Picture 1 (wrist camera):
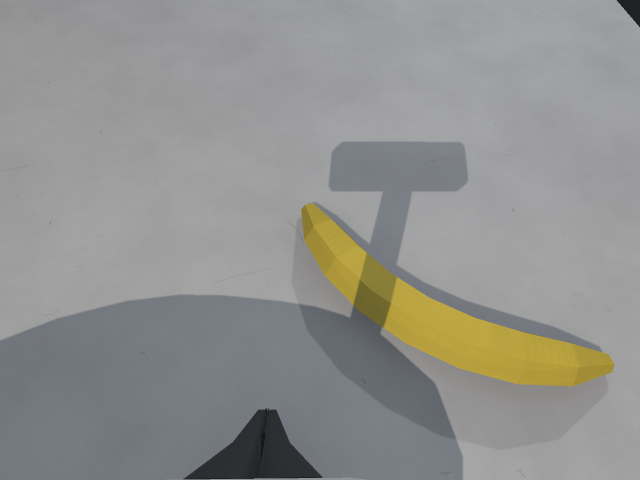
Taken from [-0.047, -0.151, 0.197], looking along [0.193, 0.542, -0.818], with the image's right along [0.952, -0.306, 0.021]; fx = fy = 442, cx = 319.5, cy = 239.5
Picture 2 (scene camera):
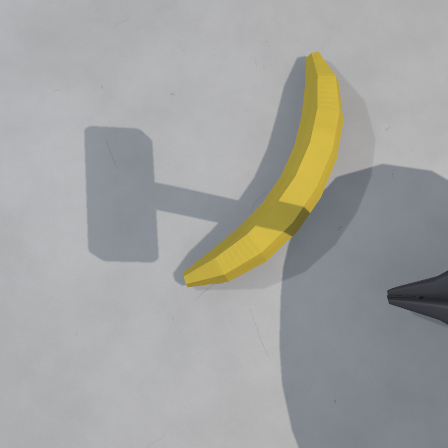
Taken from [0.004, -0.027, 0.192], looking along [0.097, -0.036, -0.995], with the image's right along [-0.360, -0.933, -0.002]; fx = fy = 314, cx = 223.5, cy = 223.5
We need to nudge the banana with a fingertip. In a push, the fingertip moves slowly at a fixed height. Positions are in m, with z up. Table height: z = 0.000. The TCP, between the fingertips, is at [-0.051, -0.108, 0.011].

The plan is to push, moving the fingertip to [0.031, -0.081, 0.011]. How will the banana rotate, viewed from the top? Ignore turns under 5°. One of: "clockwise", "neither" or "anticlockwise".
neither

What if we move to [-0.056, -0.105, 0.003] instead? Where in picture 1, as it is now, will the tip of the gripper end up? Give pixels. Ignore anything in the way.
[254, 427]

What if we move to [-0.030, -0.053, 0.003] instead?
[282, 302]

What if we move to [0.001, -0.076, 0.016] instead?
[361, 316]

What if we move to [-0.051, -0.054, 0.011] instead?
[239, 308]

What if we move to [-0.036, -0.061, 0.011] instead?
[273, 312]

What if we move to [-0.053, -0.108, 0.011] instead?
[263, 427]

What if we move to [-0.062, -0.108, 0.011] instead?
[239, 435]
